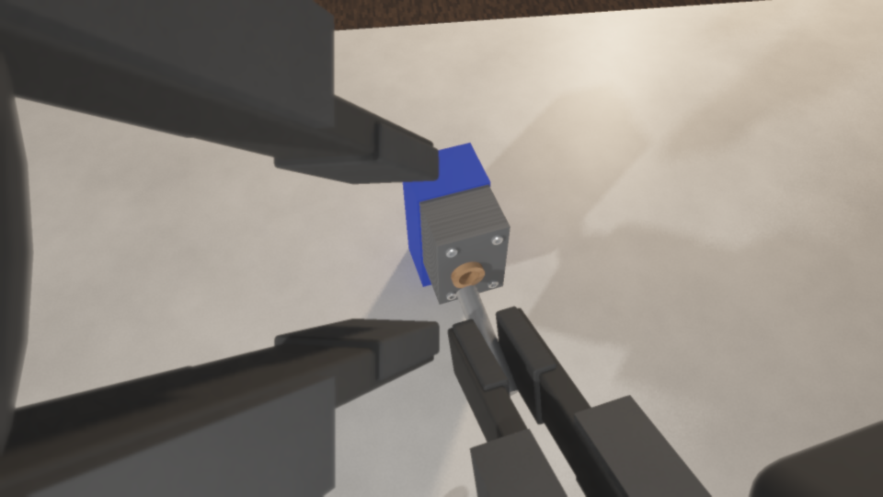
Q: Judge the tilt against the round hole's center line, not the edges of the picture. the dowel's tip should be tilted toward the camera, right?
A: no

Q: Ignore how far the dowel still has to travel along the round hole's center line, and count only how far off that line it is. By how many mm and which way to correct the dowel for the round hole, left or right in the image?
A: 3.1 mm right

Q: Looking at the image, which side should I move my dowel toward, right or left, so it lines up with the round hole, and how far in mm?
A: Right, 3.1 mm

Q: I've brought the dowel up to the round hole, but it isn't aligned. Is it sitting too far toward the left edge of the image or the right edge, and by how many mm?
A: The left edge, 3.1 mm
